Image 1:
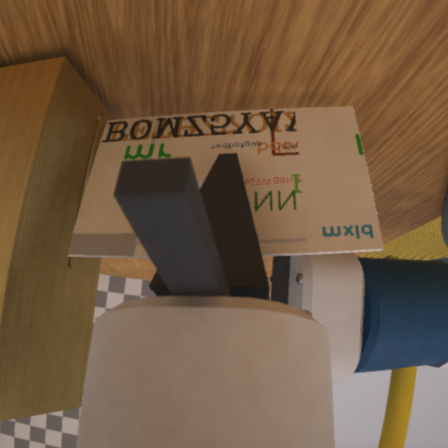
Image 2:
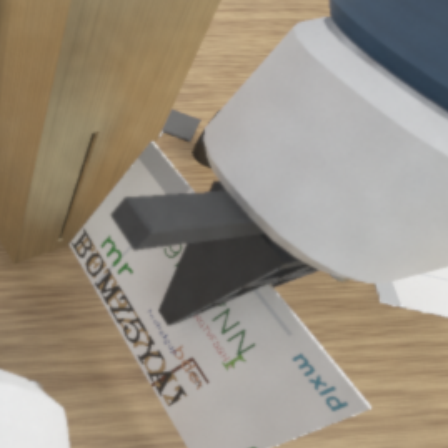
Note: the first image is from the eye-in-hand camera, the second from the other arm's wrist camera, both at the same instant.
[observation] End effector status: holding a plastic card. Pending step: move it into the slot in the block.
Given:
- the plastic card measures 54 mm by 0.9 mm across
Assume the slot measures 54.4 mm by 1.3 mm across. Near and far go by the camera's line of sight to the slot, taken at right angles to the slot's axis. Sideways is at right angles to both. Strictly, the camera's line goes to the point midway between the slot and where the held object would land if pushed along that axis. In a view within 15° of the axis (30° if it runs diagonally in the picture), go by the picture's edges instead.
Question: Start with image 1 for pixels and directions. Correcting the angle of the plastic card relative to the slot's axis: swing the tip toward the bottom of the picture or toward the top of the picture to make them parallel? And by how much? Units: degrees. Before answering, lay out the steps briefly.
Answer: Tip at (88, 180)
50 mm back along its center line: (245, 173)
If it were straight, that would be at (243, 180)
The difference has a component of 7.3 px toward the top of the picture
At about 3.48 px/mm, that's 7.3 / 3.48 = 2.1 mm
Its rear end leans asin(2.1 / 50) = 2° that way, so its tip points toward the bottom of the picture
=> up, 2°
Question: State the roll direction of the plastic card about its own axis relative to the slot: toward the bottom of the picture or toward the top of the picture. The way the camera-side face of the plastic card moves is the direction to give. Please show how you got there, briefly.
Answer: Across its tip, its midline runs from (68, 251) to (106, 123)
Matched to the slot, that would run from (79, 259) to (99, 111)
So it's rolled about 16° toward the top of the picture
=> up
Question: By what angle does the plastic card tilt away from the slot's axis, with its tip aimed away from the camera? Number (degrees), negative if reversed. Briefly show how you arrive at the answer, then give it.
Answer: If it were straight, the plastic card would be seen about 59° from end-on
It's seen about 64° from end-on
Its rear end leans 64 - 59 = 5° further from the camera, so its tip points nearer to the camera
=> -5
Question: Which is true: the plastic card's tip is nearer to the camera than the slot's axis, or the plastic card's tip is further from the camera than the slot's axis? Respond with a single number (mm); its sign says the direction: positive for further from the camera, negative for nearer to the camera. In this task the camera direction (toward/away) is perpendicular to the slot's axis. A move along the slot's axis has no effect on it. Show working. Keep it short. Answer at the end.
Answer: Image 1: tip at (88, 180), slot at (84, 187)
Image 2: tip at (106, 198), slot at (75, 193)
Let g be the gap along the axis, d the offset away from image 1's camera, and s the offset downward in image 1
s ≈ -2.4 mm
In image 1 it looks 1.4 mm out along the axis: 0.85 g + 0.52 d + 0.01 s = 1.4
In image 2 it looks 7.1 mm across the axis (right is positive): -0.97 d + 0.25 s = 7.1
Solving: g = 6.5 mm, d = -7.9 mm
=> -7.9
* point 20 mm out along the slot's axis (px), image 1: (136, 188)
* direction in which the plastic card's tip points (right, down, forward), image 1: [-1.00, 0.04, 0.09]
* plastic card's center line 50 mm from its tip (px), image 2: (191, 322)
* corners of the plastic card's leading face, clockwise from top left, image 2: (148, 144), (150, 144), (72, 241), (70, 241)
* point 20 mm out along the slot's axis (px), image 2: (108, 233)
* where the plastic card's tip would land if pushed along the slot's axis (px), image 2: (95, 185)
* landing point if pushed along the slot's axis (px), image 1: (71, 180)
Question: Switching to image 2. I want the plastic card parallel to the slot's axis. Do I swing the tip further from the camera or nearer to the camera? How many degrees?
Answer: further, 1°
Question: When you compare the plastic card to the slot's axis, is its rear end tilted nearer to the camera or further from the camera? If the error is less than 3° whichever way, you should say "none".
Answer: none
